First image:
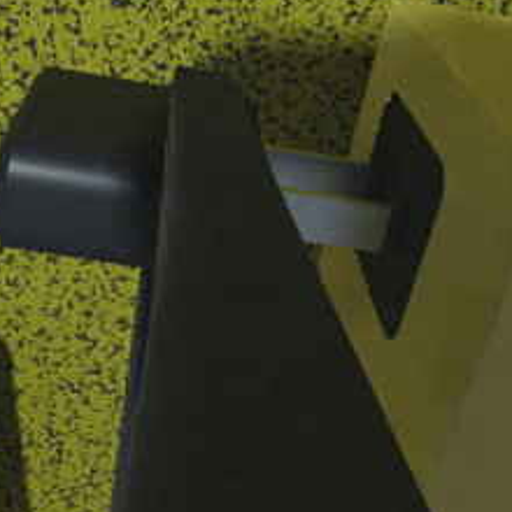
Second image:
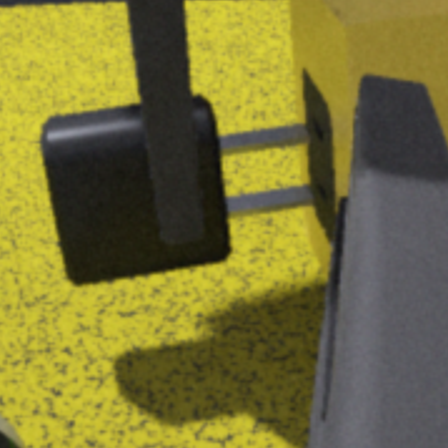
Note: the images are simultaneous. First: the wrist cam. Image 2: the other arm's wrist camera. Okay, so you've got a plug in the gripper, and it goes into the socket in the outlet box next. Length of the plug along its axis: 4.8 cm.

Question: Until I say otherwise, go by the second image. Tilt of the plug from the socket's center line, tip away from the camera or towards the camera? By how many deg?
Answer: 0°
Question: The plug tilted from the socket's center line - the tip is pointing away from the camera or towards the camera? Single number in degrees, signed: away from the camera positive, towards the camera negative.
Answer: 0
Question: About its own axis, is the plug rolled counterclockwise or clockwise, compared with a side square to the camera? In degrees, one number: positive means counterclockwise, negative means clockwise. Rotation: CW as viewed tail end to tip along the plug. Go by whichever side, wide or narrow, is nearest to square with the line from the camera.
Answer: -26
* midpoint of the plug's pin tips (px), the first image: (377, 205)
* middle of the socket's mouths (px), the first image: (390, 208)
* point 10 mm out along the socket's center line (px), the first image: (317, 196)
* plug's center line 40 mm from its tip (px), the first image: (77, 157)
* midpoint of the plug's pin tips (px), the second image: (310, 163)
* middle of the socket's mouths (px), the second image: (320, 161)
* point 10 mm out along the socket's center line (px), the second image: (267, 169)
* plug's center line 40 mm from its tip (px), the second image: (96, 197)
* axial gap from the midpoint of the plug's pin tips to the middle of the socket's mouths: 1.8 mm
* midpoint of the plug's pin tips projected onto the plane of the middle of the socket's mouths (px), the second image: (320, 162)
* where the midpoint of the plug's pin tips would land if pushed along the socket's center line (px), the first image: (390, 207)
